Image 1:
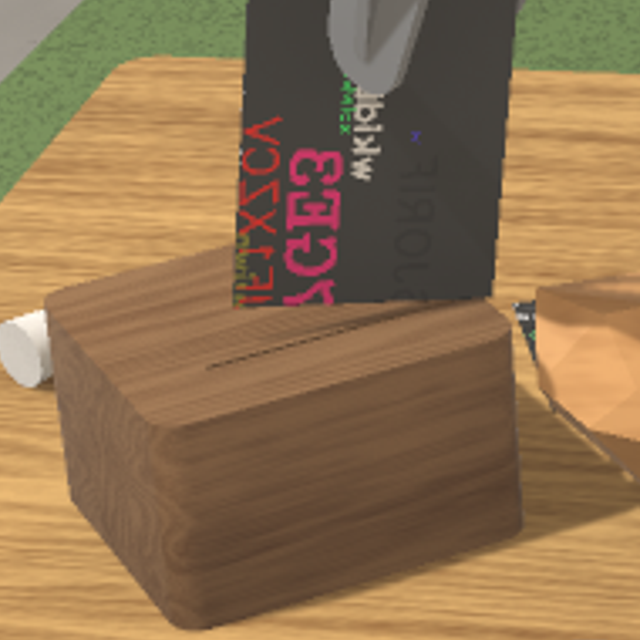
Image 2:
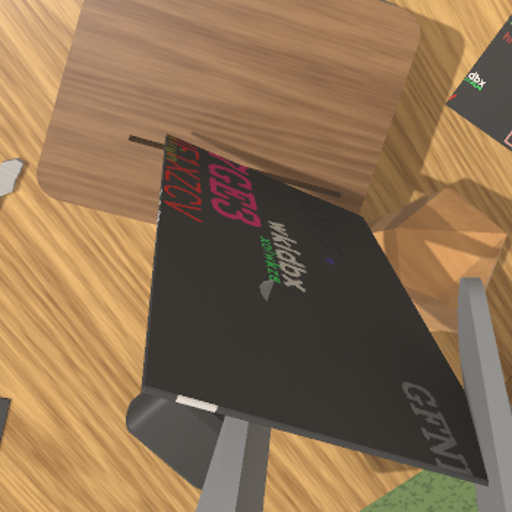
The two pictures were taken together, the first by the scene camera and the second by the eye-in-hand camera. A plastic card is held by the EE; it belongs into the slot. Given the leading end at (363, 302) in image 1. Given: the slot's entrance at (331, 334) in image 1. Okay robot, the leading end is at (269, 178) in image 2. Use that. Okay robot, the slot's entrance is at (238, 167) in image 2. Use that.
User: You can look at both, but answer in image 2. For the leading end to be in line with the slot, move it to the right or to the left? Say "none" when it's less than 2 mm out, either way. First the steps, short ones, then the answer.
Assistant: Leading end at (269, 178), slot at (238, 167)
Gap along the axis ≈ 4.6 mm
Pushed straight in, it lands at (270, 172)
Its miss has a component of 31.8 px to the right
Scale that way ≈ 4.03 px/mm
Offset = 31.8 / 4.03 = 7.9 mm
Answer: Left
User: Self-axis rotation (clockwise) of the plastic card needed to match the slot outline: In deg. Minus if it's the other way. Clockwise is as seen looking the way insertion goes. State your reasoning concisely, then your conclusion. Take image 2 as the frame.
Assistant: Across its leading end, its midline runs from (171, 137) to (357, 215)
Matched to the slot, that would run from (164, 155) to (364, 199)
So it's rolled about 11° clockwise
Answer: -11
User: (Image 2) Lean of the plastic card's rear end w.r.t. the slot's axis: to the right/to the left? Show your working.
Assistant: Leading end at (269, 178)
50 mm back along its center line: (304, 288)
If it were straight, that would be at (263, 278)
The difference has a component of 41.8 px to the right
At about 5.83 px/mm, that's 41.8 / 5.83 = 7.2 mm
Its rear end leans asin(7.2 / 50) = 8° that way, so its leading end points to the left
Answer: Right
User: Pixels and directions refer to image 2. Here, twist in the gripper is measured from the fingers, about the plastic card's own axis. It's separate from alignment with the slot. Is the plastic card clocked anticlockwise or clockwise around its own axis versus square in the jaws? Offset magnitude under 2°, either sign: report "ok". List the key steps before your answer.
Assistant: Across its leading end, its midline runs from (171, 137) to (357, 215)
Square in the fingers, that would run from (160, 191) to (370, 167)
So it's rolled about 31° clockwise
Answer: Clockwise
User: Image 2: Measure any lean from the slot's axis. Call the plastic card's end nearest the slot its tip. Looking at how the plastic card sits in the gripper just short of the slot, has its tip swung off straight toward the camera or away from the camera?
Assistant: Its tip has swung 2° toward the camera.
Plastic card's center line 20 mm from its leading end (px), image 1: (369, 210)
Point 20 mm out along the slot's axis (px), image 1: (323, 244)
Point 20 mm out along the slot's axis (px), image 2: (232, 197)
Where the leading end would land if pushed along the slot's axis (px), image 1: (365, 322)
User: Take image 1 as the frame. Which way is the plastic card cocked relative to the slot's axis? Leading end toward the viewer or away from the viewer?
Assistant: Toward
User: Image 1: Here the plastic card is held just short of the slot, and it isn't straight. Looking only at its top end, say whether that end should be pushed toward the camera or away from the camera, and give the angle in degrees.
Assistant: Toward the camera, 3°
